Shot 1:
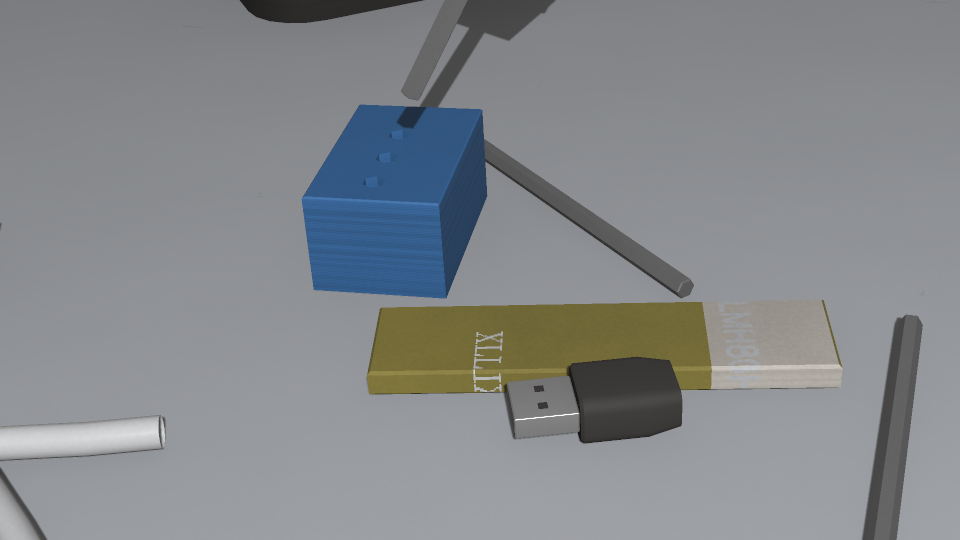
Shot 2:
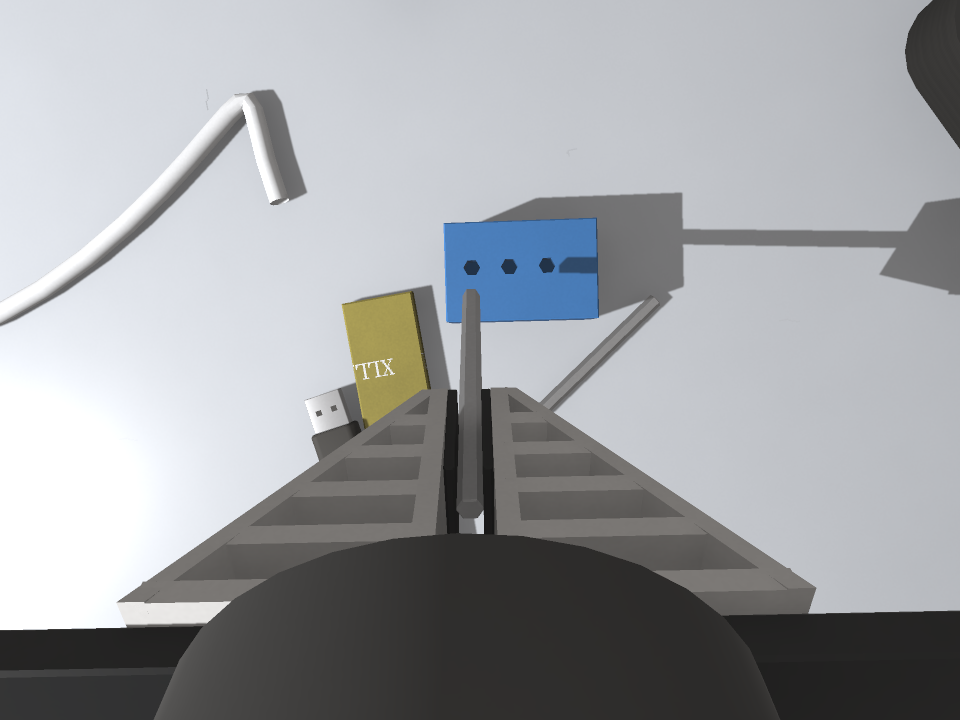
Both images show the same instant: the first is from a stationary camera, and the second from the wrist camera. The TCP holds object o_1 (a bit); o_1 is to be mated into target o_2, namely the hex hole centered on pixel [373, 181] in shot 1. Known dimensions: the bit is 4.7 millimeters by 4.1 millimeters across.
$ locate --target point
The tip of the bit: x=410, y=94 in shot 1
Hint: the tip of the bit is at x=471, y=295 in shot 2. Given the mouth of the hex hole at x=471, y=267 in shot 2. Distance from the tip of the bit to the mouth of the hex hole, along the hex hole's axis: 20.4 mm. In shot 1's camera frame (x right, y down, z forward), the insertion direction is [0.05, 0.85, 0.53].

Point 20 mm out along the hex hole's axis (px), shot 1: x=365, y=96
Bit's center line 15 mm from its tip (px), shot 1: x=439, y=34
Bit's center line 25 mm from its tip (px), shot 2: x=470, y=339
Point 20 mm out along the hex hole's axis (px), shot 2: x=467, y=260
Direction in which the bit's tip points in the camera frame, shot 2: [-0.01, -0.49, 0.87]
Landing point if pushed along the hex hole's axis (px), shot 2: x=474, y=299
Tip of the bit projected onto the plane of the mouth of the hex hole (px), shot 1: x=417, y=182
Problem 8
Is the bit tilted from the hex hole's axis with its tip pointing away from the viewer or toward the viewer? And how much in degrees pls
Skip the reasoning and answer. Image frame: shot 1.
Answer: 7 deg away
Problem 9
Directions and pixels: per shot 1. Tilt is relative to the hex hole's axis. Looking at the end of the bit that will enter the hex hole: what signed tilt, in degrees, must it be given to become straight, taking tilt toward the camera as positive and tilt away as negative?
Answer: 7°
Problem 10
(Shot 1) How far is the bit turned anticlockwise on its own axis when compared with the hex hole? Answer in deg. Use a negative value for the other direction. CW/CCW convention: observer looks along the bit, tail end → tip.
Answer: -1
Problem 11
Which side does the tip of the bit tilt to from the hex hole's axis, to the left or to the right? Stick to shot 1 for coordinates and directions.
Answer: Left
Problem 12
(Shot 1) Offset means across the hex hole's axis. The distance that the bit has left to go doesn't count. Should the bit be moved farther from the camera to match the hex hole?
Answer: Yes
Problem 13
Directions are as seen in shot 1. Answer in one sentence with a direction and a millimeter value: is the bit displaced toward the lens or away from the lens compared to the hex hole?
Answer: It is displaced 2.1 mm toward the lens.
